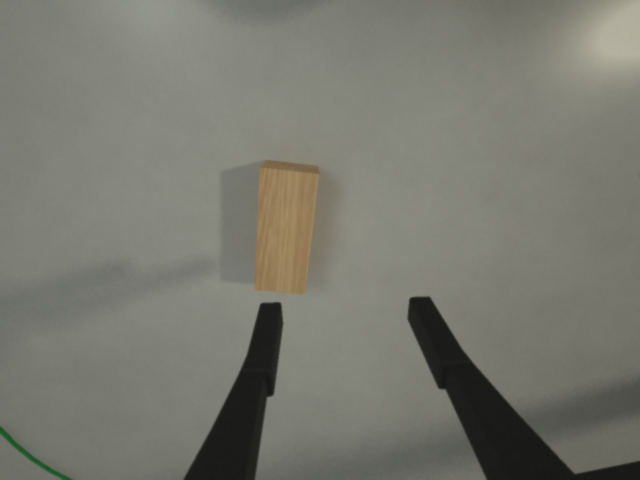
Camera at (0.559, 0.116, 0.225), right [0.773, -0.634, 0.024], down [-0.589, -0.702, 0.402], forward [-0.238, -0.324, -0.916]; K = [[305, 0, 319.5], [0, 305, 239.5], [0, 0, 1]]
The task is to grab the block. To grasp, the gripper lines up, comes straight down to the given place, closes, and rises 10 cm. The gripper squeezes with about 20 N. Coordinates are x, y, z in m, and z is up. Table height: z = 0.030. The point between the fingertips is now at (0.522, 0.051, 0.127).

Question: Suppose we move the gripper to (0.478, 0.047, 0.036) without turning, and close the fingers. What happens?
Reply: It's held firmly, and lifts cleanly.

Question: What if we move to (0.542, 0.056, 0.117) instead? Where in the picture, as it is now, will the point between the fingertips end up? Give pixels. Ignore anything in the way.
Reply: (375, 260)

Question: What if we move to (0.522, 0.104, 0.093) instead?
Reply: (264, 187)
